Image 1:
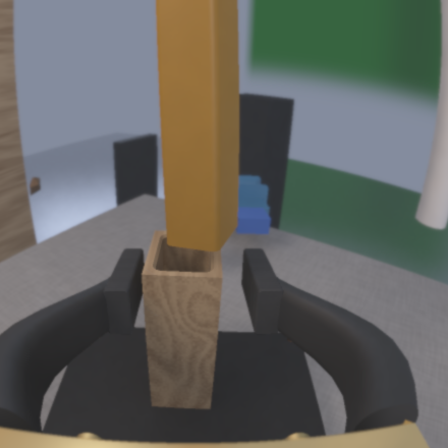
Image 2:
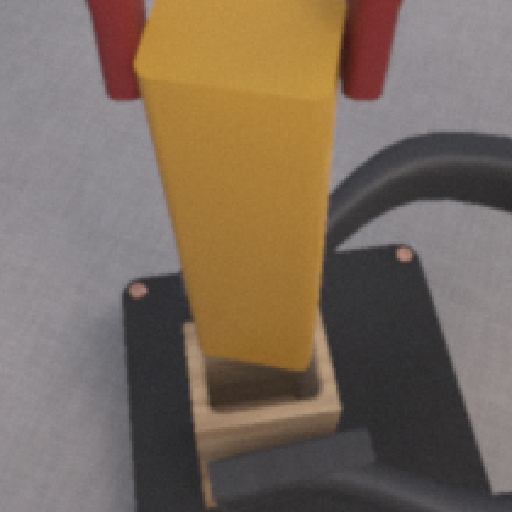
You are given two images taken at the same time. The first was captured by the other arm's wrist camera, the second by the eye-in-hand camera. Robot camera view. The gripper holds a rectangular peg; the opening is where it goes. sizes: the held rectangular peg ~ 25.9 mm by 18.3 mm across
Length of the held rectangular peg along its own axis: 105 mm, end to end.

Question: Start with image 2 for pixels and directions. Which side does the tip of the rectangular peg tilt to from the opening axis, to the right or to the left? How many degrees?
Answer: Right, 2 degrees
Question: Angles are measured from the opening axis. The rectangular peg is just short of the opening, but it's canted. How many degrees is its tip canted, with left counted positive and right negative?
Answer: -2°
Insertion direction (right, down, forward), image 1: [-0.03, 0.85, 0.53]
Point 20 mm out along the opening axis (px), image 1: x=185, y=198
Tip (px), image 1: x=204, y=233
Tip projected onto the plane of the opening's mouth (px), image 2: x=258, y=338
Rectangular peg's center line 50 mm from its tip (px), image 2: x=253, y=226
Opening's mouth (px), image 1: x=184, y=251
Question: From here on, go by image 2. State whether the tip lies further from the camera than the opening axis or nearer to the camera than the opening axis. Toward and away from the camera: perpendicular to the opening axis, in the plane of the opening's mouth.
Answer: Further
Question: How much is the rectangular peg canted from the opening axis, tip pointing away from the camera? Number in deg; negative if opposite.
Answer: +4
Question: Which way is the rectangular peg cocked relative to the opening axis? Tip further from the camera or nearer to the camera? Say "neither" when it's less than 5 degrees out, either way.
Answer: neither
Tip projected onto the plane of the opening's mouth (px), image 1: x=203, y=253
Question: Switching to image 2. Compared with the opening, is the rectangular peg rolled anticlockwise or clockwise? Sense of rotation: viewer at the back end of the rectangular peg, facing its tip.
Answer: Clockwise
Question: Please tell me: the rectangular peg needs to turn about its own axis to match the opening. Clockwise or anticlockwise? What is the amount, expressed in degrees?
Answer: Anticlockwise, 19 degrees
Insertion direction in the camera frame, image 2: [0.00, 0.62, 0.79]
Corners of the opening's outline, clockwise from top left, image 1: x=163, y=234, x=210, y=236, x=210, y=271, x=154, y=269
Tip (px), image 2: x=259, y=324
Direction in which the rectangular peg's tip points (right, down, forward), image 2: [0.04, 0.57, 0.82]
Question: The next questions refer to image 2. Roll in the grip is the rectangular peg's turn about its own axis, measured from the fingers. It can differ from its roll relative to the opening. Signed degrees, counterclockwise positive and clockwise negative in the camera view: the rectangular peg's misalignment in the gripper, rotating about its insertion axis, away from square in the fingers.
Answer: -11°
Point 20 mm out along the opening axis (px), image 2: x=261, y=330
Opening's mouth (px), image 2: x=259, y=365
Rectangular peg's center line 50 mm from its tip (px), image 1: x=201, y=85
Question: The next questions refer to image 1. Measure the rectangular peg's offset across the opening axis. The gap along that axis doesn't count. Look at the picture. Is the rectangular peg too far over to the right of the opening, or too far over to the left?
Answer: right
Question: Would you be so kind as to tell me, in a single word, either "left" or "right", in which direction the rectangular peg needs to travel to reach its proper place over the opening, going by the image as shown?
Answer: left
